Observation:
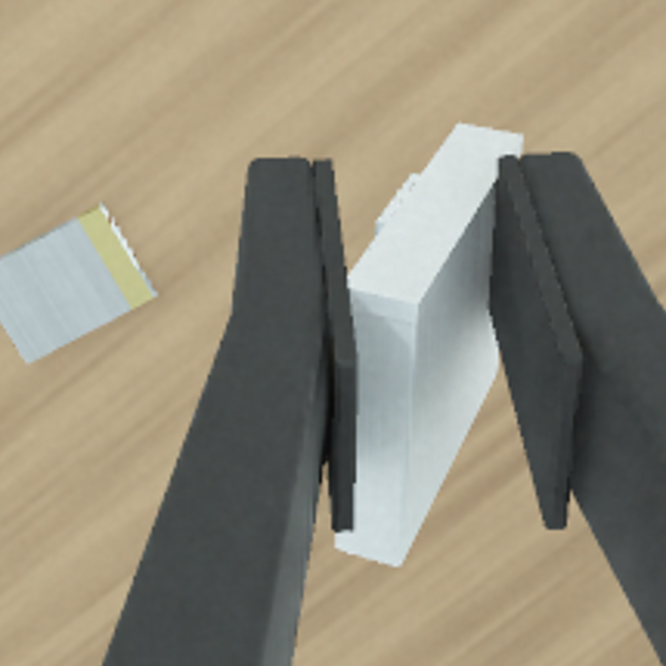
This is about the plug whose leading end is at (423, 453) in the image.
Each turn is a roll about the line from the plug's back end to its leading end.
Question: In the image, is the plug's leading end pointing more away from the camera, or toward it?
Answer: Away

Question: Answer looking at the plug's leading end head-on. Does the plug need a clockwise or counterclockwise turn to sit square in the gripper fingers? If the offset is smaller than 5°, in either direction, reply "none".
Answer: Clockwise
